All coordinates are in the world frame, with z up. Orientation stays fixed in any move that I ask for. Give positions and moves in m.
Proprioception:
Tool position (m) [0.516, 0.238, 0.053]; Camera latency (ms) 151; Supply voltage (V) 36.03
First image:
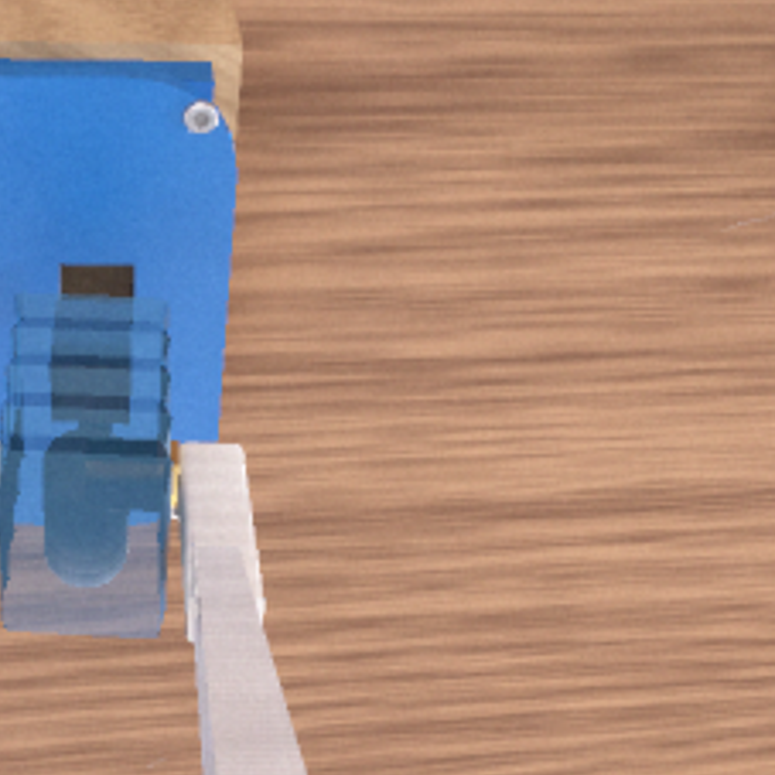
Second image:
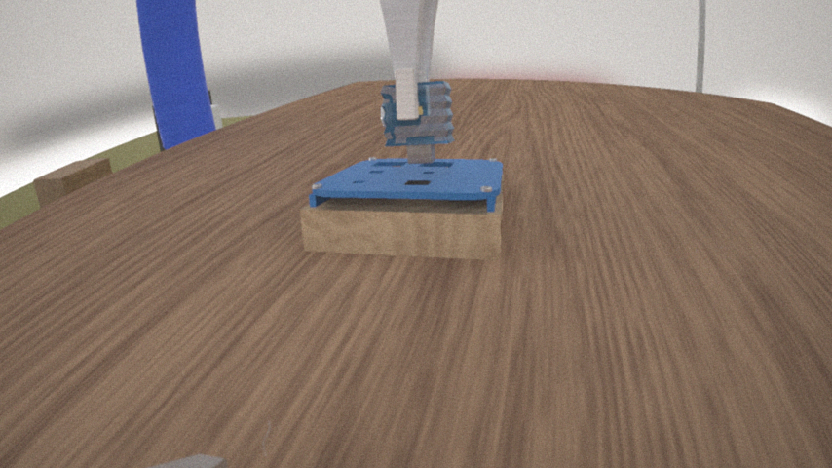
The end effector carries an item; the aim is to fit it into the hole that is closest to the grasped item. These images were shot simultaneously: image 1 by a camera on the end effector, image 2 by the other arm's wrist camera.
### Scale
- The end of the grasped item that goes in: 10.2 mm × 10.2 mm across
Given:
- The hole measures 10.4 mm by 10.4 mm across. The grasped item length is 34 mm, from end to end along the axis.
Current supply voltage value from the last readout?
36.03 V
